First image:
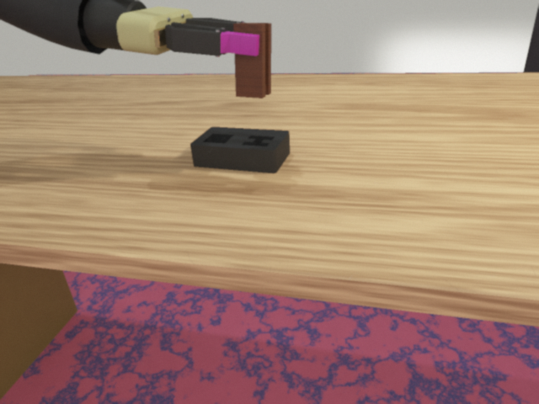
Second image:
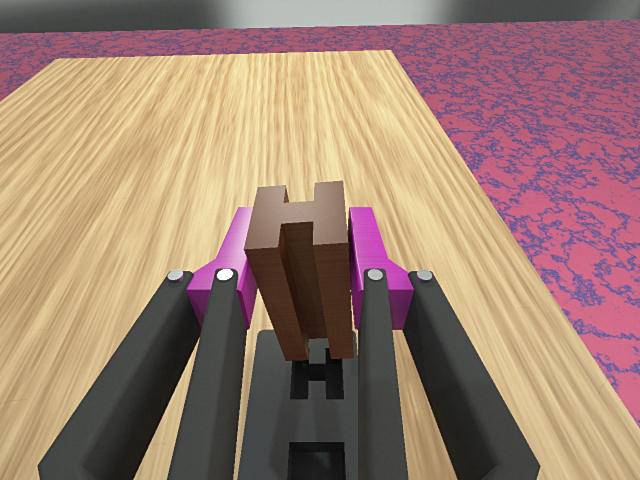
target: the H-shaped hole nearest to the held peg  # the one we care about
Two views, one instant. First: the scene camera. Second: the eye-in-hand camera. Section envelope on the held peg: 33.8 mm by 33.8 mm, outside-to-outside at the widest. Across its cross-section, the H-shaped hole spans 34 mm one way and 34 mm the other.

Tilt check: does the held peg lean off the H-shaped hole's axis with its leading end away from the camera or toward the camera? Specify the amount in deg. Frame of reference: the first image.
toward, 4°
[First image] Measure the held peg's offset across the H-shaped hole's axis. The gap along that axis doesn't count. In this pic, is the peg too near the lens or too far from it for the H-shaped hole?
Too near
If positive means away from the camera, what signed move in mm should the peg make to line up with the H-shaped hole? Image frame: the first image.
+1.4 mm
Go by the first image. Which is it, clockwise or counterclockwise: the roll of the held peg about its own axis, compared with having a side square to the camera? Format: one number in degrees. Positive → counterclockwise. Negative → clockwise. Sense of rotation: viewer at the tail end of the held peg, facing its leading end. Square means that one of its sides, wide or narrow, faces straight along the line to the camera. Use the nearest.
-20
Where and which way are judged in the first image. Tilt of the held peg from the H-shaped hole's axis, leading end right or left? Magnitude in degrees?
left, 4°
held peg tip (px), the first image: (253, 95)
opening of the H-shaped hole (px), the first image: (258, 140)
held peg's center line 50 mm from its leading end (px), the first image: (253, 51)
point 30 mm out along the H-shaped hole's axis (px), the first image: (256, 118)
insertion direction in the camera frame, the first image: [0.06, 0.87, 0.49]
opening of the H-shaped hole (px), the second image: (317, 372)
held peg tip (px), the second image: (319, 328)
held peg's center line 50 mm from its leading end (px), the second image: (308, 267)
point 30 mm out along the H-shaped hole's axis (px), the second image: (316, 352)
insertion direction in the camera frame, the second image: [0.00, 0.68, 0.73]
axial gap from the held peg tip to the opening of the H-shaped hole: 60.0 mm
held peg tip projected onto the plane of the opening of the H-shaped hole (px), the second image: (319, 373)
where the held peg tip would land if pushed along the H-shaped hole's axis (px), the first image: (257, 141)
